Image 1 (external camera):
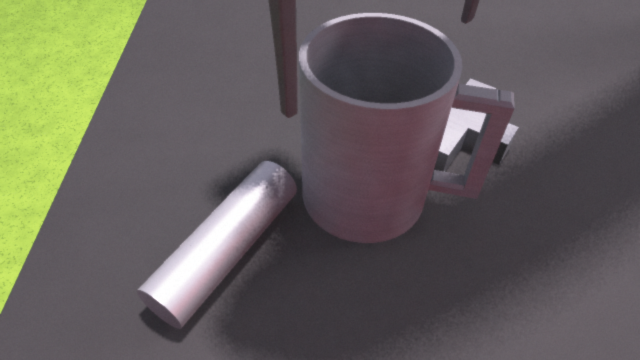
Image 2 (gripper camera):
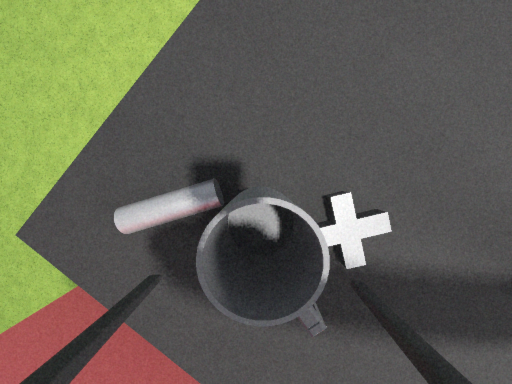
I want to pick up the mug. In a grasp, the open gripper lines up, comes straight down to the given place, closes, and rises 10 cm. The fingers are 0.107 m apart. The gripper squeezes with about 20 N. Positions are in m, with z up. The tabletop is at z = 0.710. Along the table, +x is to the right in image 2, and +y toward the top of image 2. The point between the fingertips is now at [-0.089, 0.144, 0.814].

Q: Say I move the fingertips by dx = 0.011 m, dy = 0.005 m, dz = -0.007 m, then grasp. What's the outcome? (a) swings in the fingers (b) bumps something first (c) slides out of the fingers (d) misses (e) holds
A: e

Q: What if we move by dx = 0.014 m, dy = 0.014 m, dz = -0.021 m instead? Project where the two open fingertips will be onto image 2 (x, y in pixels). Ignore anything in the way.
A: [196, 240] and [357, 245]

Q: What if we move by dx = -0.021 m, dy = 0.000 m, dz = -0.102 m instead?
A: [187, 228] and [286, 231]

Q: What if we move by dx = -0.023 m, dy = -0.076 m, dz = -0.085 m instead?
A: [182, 306] and [286, 309]

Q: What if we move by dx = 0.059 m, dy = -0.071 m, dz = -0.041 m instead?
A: [262, 337] and [397, 342]

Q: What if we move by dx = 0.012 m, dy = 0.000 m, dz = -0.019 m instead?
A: [192, 263] and [355, 267]

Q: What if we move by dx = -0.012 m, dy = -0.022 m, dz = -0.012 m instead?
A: [152, 301] and [321, 306]

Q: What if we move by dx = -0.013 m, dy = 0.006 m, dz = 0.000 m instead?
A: [137, 267] and [327, 273]
